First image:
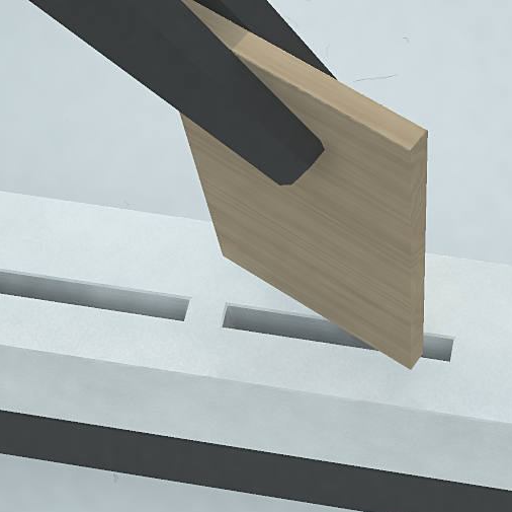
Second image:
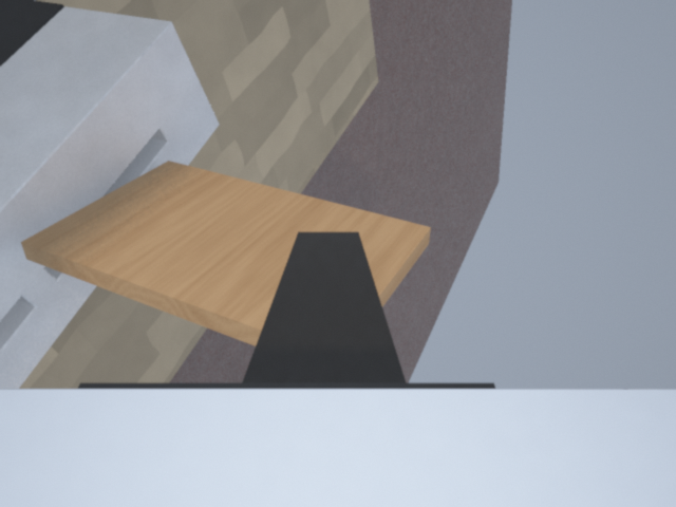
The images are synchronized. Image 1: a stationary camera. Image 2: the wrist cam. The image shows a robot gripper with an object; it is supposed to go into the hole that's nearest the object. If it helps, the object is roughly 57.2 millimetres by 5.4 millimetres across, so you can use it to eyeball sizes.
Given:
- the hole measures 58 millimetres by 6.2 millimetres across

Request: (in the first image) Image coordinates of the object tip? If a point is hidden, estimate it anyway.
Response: (321, 304)
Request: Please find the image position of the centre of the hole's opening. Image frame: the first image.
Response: (337, 332)
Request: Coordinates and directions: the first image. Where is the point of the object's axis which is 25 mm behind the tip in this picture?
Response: (313, 254)
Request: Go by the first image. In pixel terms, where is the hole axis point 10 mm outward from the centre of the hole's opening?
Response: (334, 314)
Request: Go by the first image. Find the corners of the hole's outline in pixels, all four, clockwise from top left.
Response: (227, 304), (453, 338), (450, 360), (221, 326)
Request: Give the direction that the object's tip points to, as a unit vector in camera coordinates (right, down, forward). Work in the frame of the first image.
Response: [-0.01, 0.39, 0.92]
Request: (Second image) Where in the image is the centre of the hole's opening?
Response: (112, 199)
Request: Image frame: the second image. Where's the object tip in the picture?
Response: (104, 204)
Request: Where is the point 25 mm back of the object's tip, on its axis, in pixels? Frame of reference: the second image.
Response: (170, 224)
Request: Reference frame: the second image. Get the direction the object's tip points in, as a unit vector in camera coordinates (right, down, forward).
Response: [-0.89, -0.26, 0.38]
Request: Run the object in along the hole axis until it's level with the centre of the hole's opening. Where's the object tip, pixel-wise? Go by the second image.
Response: (94, 201)
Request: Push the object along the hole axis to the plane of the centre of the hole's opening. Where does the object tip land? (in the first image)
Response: (322, 311)
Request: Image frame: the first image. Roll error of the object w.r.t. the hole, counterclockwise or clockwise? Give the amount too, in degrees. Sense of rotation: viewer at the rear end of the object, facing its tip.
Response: 24 degrees clockwise
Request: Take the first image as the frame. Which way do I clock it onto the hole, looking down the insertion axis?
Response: Counterclockwise
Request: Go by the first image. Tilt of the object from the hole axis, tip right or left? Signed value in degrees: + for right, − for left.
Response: 0
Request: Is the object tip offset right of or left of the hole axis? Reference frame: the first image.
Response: Left
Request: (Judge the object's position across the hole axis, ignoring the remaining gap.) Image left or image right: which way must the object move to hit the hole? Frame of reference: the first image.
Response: Image right
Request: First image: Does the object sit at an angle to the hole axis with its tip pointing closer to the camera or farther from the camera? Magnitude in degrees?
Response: 0 degrees
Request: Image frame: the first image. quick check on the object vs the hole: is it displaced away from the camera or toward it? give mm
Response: away from the camera, 6 mm
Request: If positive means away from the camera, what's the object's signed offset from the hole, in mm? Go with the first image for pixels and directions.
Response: +6 mm
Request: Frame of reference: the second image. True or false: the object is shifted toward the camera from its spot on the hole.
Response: True
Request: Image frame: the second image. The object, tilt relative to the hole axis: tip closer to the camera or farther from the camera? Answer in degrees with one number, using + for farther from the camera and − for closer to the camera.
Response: 0
